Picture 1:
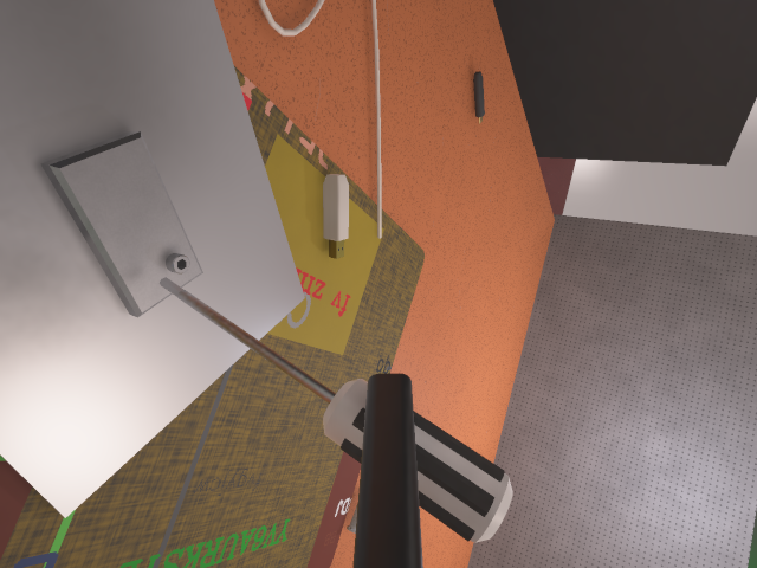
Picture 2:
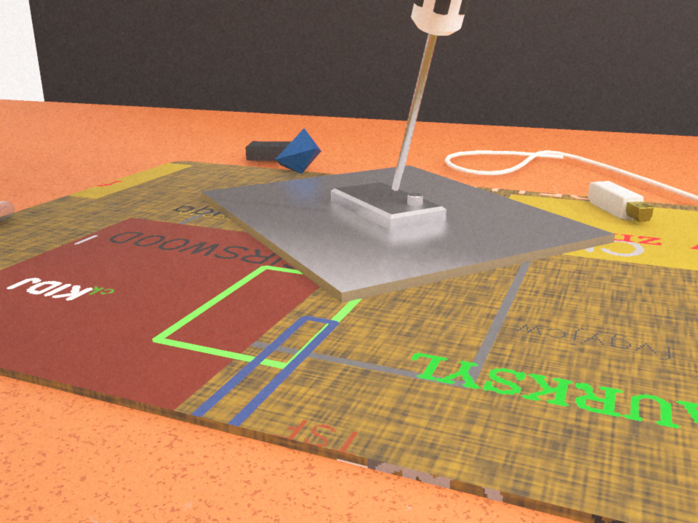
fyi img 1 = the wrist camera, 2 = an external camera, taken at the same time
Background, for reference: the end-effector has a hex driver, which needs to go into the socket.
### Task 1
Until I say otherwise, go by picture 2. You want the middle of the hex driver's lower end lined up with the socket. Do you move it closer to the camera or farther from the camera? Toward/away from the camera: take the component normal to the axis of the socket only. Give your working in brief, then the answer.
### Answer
Picture 2: tip at [395, 188], socket at [415, 194]
Picture 1: tip at [163, 281], socket at [181, 264]
Let g be the gap along the axis, d the offset away from picture 2's camera, and s the offset to the right in picture 2
s ≈ -10.2 mm
In picture 2 it looks 2.6 mm out along the axis: 0.97 g + 0.25 d = 2.6
In picture 1 it looks 8.0 mm across the axis (down is positive): -0.98 d - 0.21 s = 8.0
Solving: g = 4.2 mm, d = -6.0 mm
=> farther
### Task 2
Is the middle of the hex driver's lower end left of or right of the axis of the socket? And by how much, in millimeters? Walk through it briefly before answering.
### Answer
Tip at [395, 188], socket at [415, 194]
Gap along the axis ≈ 4.3 mm
Pushed straight in, it lands at [394, 197]
Its miss has a component of 20.3 px left
Scale that way ≈ 2.0 px/mm
Offset = 20.3 / 2.0 = 10.2 mm
=> left, 10.2 mm
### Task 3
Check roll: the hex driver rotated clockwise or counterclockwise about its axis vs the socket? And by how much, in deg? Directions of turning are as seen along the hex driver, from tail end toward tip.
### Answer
Unclear from this view: somewhere between 35° clockwise and 5° clockwise. A closer look or another angle would help.
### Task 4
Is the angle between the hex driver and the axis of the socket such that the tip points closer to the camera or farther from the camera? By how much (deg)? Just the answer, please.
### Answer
farther, 19°
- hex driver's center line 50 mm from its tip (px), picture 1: [263, 350]
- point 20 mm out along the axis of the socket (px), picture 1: [214, 273]
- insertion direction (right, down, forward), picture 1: [-0.85, -0.18, 0.50]
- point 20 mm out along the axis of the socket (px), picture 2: [416, 155]
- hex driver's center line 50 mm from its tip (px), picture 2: [417, 97]
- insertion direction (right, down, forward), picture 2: [0.00, 0.94, 0.35]
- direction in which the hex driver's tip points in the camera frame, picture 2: [-0.16, 0.76, 0.63]
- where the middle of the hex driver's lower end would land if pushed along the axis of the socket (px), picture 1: [156, 279]
